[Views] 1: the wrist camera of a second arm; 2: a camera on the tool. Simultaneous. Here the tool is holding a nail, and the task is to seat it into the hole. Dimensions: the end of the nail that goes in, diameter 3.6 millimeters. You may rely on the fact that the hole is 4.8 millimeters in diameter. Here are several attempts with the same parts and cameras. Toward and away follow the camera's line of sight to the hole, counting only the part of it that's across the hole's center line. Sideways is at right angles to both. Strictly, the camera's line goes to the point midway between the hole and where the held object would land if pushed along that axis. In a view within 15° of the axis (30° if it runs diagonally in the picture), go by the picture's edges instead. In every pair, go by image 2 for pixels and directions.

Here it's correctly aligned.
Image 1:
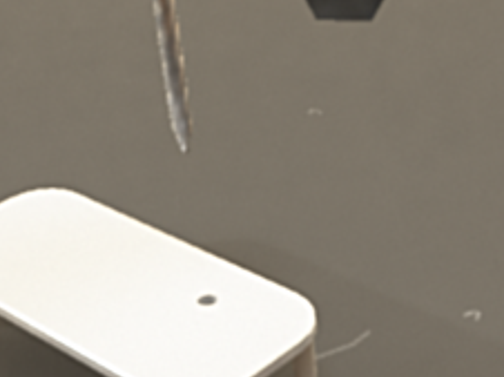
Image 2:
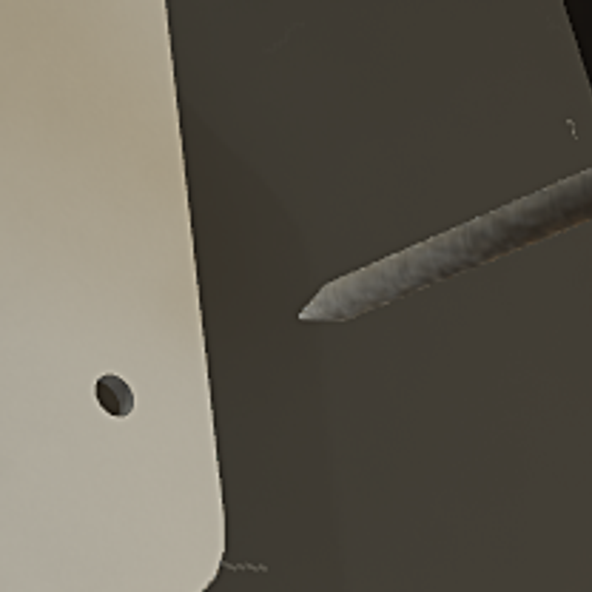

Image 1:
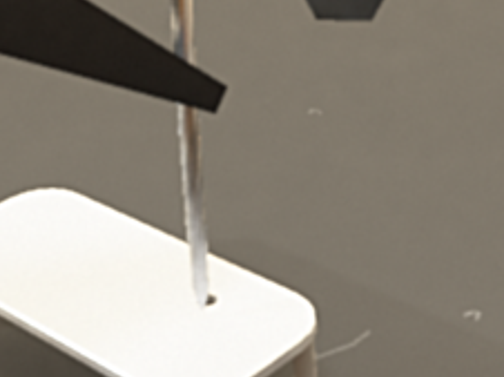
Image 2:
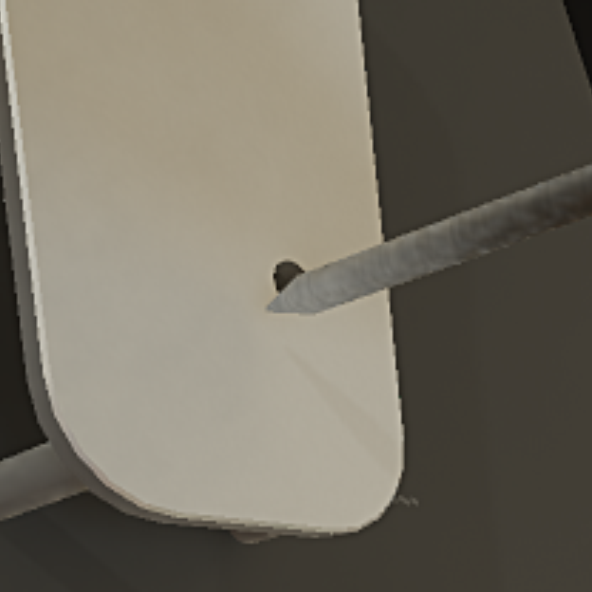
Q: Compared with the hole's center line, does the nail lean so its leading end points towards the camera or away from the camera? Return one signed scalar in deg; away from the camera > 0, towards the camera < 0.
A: -5

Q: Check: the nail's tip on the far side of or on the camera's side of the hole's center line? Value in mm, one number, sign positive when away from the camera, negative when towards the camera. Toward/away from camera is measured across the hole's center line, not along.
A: -6
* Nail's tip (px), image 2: x=267, y=309
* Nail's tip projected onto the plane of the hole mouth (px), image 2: x=255, y=314

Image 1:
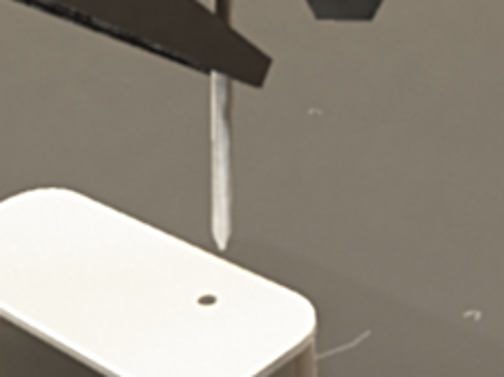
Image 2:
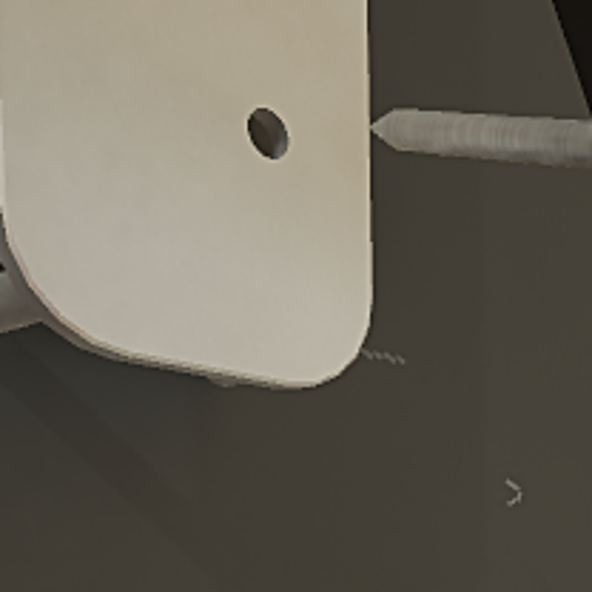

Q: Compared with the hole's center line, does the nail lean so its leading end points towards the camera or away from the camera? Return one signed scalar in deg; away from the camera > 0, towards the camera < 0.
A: +14

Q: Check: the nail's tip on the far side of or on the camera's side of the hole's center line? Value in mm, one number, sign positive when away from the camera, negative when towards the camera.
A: +6
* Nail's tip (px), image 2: x=372, y=127
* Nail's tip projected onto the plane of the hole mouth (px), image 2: x=318, y=146

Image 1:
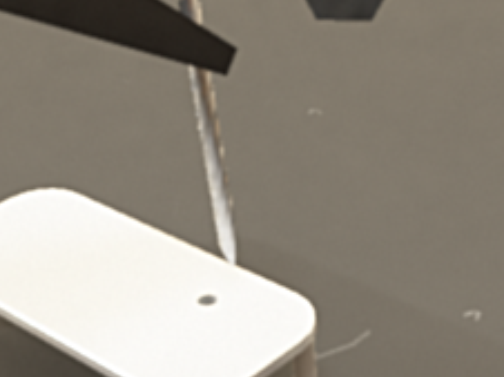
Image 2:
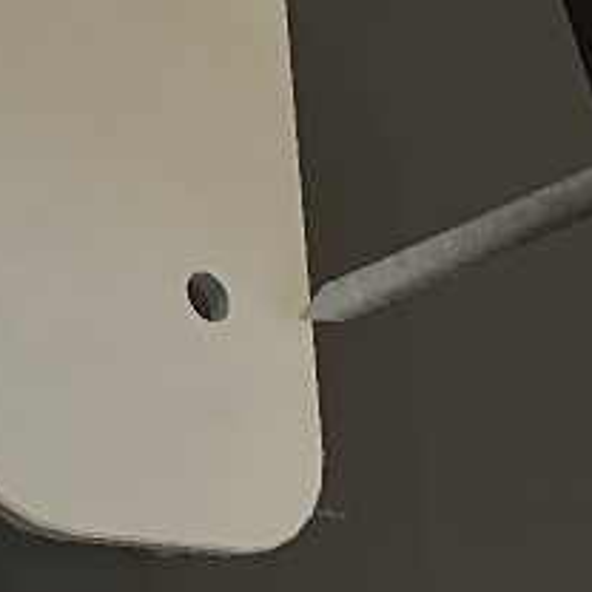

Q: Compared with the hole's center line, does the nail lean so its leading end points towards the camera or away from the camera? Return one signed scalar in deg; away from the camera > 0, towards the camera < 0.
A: +1

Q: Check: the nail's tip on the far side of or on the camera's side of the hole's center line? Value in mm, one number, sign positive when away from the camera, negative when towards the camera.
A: +5
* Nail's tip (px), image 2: x=300, y=317
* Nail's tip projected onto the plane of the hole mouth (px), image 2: x=265, y=329

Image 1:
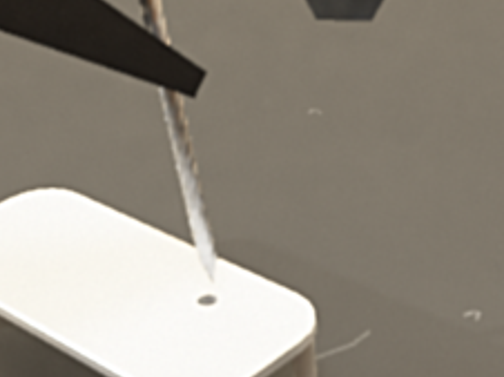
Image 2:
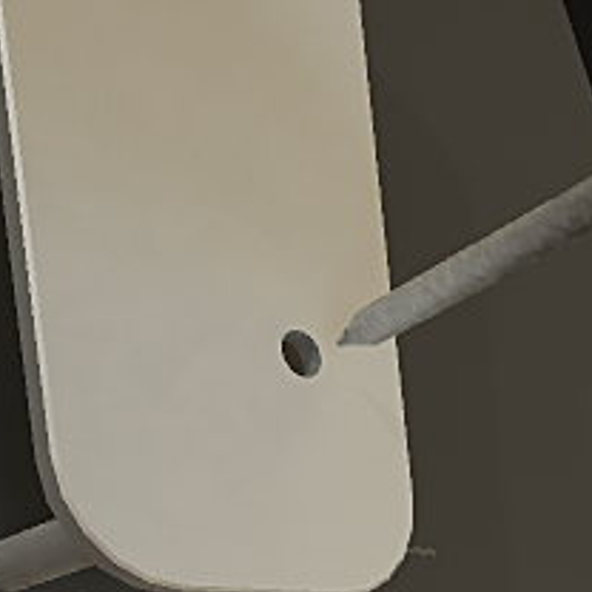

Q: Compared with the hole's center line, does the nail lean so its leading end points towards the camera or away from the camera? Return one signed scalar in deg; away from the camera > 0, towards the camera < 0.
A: +2

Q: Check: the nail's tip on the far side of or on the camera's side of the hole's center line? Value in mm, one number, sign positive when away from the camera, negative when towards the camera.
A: +3
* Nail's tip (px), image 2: x=338, y=344
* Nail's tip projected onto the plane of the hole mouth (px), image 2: x=324, y=350

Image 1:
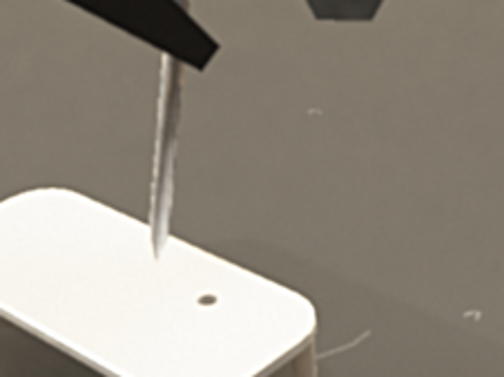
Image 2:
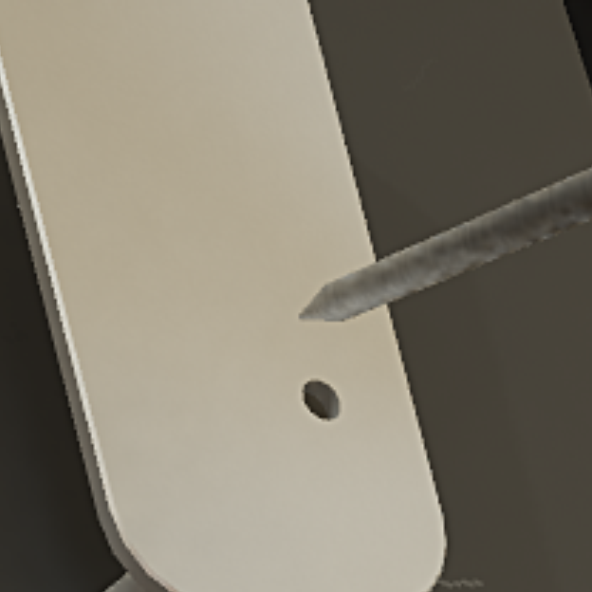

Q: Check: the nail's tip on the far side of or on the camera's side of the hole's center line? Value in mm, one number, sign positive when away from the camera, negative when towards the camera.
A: -7
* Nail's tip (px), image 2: x=300, y=317
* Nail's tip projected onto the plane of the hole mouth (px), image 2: x=235, y=380
